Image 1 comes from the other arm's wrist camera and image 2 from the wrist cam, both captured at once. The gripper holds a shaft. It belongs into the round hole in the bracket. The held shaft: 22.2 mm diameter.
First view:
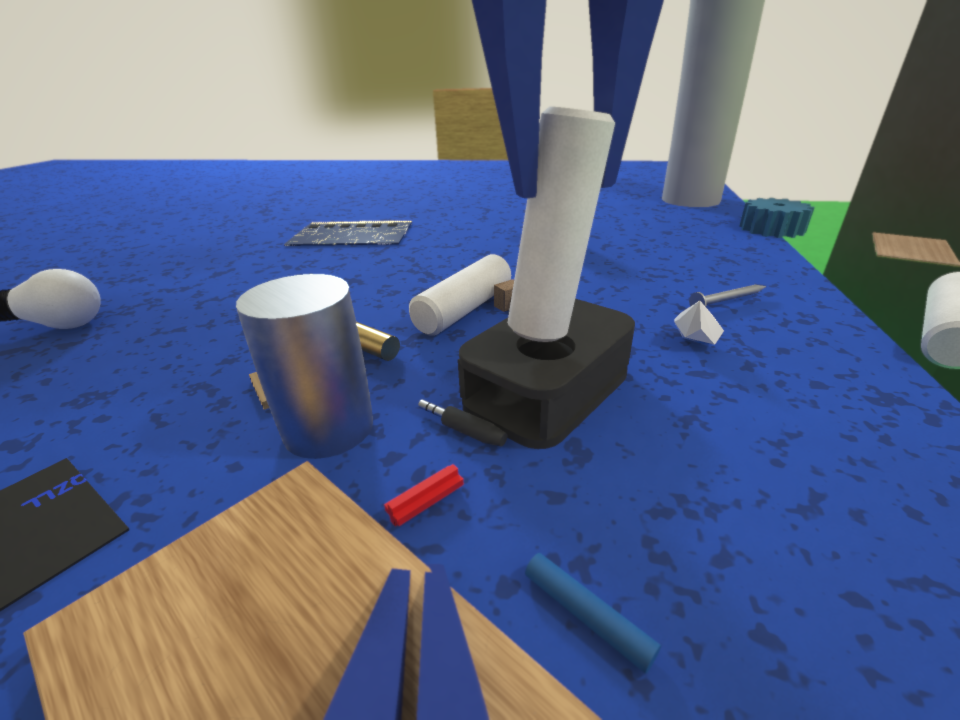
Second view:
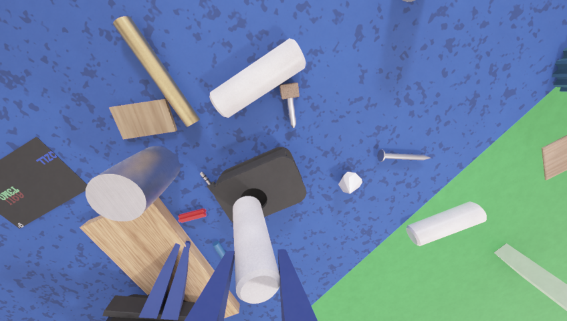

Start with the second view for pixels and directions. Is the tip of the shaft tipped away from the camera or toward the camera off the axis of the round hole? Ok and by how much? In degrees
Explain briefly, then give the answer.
If it were straight, the shaft would be seen about 34° from end-on
It's seen about 33° from end-on
Its back end leans 34 - 33 = 1° toward the camera, so its tip points away from the camera
Answer: Away, 1 degree
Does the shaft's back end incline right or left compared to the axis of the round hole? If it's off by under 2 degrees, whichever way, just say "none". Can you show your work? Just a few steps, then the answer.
Tip at [246, 207]
50 mm back along its center line: [254, 254]
If it were straight, that would be at [239, 257]
The difference has a component of 14.7 px right
At about 1.75 px/mm, that's 14.7 / 1.75 = 8.4 mm
Its back end leans asin(8.4 / 50) = 10° that way, so its tip points left
Answer: Right
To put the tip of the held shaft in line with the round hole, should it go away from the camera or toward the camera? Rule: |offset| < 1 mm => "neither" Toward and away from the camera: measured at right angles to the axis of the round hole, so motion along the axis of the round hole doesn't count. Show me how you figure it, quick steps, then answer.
The second view: tip at [246, 207], round hole at [253, 200]
The first view: tip at [536, 331], round hole at [545, 344]
Let g be the gap along the axis, d the offset away from the second view's camera, and s the offset to the right in the second view
s ≈ -4.9 mm
In the second view it looks 5.9 mm out along the axis: 0.54 g + 0.84 d + 0.02 s = 5.9
In the first view it looks 4.9 mm out along the axis: 0.87 g - 0.46 d + 0.21 s = 4.9
Solving: g = 7.9 mm, d = 2.1 mm
Answer: Toward
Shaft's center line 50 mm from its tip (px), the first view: [564, 188]
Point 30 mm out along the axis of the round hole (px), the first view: [549, 270]
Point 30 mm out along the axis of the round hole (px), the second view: [251, 223]
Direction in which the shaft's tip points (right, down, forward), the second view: [-0.25, -0.35, 0.90]
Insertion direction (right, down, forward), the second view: [-0.08, -0.37, 0.93]
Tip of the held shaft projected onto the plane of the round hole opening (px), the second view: [247, 201]
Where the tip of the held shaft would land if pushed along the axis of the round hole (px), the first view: [535, 349]
